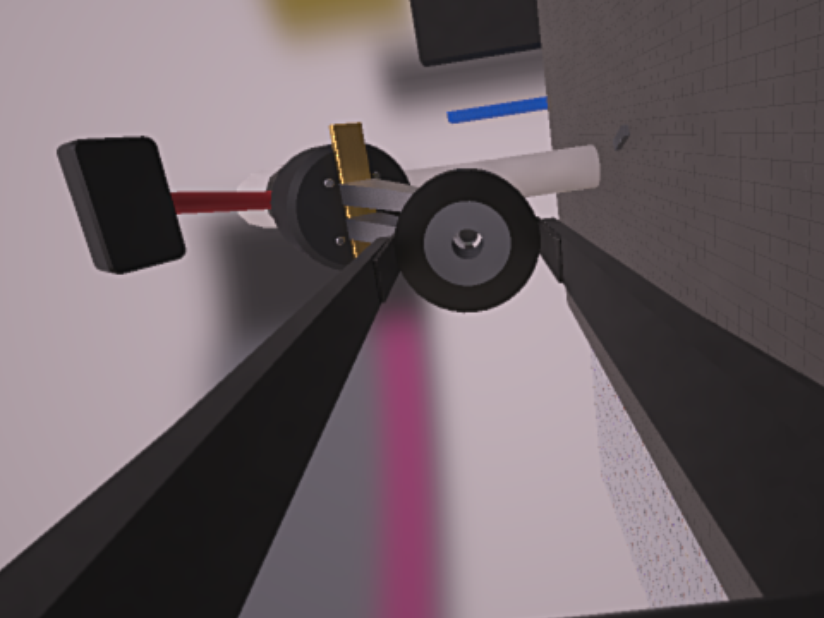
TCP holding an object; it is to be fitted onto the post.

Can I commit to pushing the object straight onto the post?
Yes. It's lined up and straight, so slide it straight on.

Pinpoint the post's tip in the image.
(467, 234)

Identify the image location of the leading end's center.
(467, 235)

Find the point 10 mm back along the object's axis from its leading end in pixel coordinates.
(467, 241)

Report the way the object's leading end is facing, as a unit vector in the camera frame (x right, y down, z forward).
[-0.01, -0.23, 0.97]

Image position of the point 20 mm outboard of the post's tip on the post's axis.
(467, 249)

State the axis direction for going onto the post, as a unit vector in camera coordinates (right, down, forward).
[-0.02, -0.23, 0.97]

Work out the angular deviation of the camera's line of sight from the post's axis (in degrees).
13

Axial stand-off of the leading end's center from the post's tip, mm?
Unclear from nearly end-on: probably 0 to 14 mm. A look from the side would settle it.

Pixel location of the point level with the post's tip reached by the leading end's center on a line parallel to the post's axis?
(467, 233)

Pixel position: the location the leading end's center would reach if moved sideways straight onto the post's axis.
(467, 236)

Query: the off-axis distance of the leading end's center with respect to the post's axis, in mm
0.3
